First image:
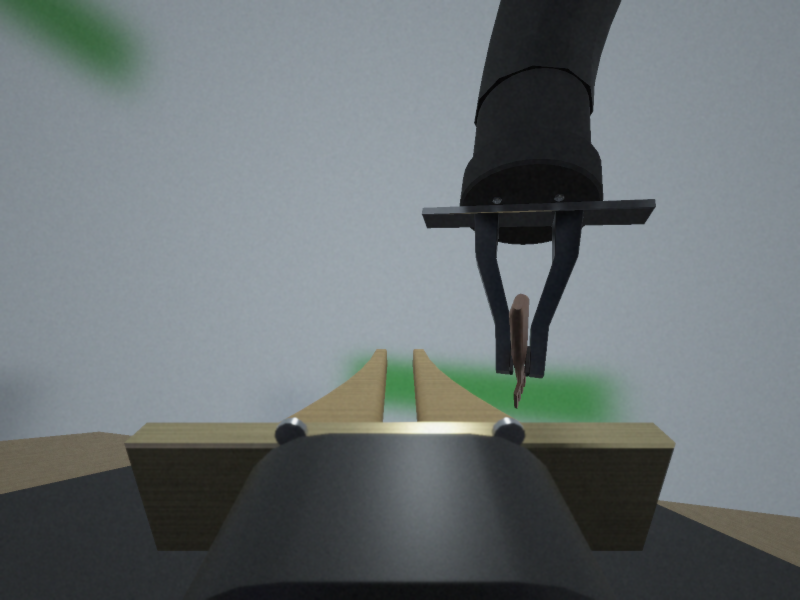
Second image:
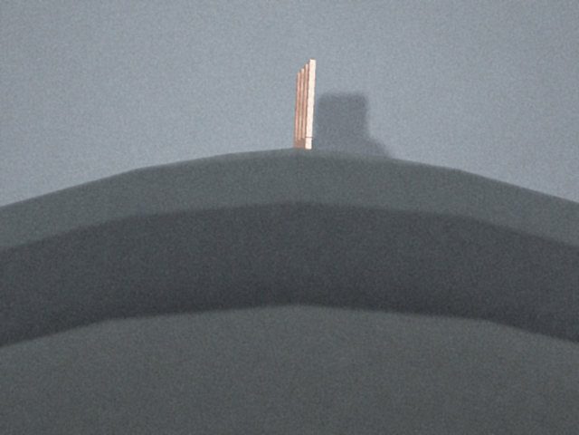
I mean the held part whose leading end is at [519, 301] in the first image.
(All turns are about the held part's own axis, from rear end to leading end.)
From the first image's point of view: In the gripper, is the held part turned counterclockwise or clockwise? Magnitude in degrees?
Clockwise, 15 deg
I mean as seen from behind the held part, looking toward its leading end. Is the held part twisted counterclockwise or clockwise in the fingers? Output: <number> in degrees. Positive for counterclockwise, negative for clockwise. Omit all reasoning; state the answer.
15
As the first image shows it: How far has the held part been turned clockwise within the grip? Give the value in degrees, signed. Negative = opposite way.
15
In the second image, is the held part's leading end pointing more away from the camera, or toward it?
Away
